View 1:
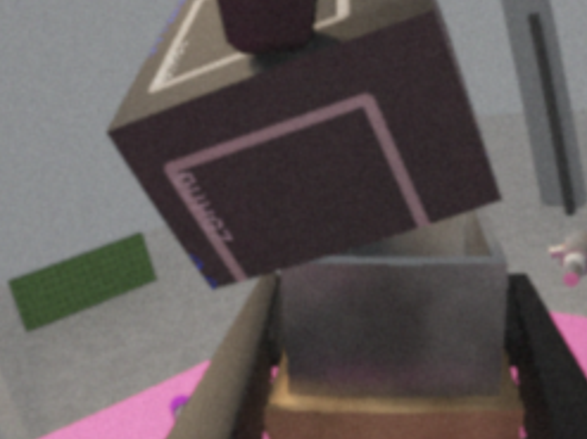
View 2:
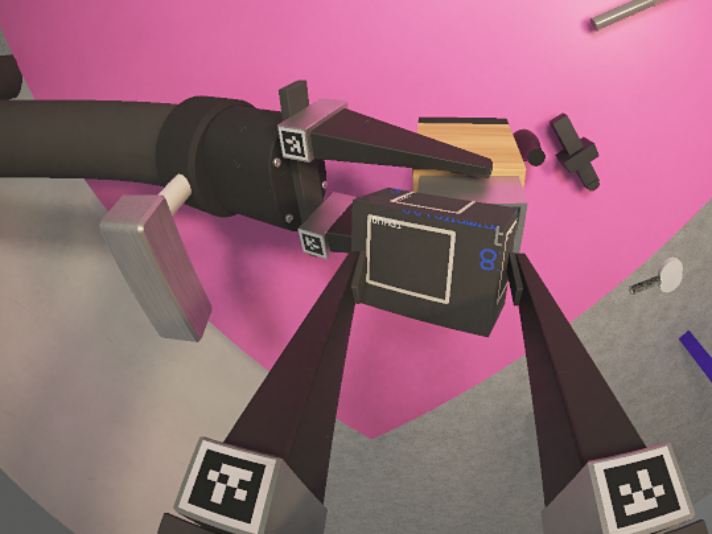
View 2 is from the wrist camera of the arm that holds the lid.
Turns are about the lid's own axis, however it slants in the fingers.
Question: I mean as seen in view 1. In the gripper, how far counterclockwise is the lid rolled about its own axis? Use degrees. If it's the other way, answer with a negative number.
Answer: -4
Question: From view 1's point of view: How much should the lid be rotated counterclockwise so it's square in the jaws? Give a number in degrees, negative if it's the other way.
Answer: 4
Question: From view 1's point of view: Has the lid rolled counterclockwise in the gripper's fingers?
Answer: No
